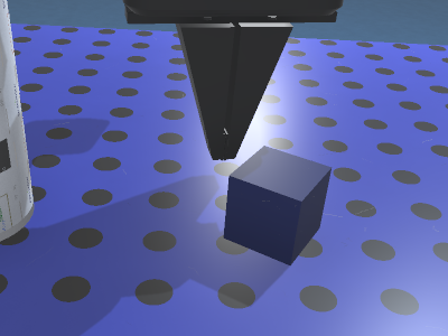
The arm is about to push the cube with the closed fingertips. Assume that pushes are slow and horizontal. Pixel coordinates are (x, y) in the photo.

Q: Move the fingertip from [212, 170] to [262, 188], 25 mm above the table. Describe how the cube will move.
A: It slides along with almost no turn.
